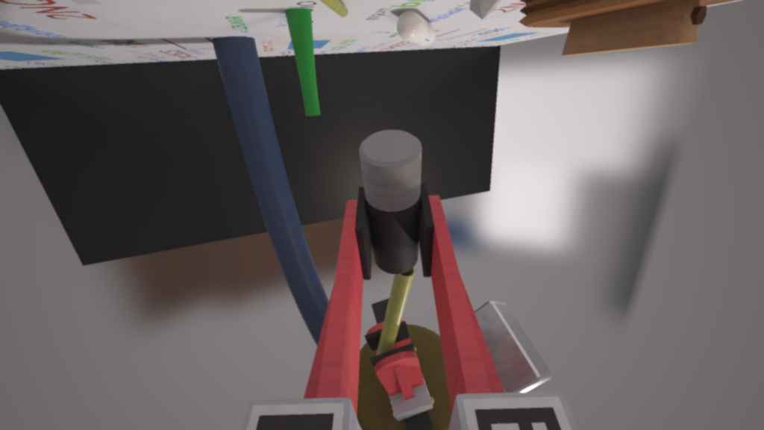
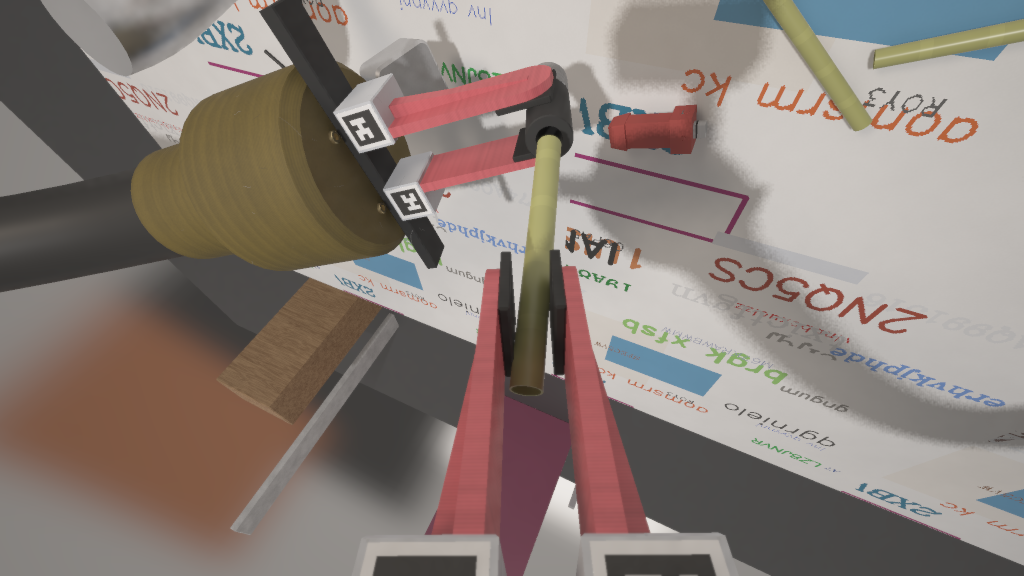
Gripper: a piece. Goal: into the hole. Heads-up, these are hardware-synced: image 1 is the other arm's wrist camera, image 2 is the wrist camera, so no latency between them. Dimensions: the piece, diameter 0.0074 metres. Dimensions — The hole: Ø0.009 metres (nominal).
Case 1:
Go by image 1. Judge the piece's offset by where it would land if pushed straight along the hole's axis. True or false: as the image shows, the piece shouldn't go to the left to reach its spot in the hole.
False
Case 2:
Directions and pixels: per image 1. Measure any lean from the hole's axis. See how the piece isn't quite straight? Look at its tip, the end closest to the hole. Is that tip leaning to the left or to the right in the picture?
Right
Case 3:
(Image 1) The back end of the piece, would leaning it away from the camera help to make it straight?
Yes
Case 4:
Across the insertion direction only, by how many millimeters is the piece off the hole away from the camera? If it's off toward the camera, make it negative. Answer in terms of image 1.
+0.9 mm
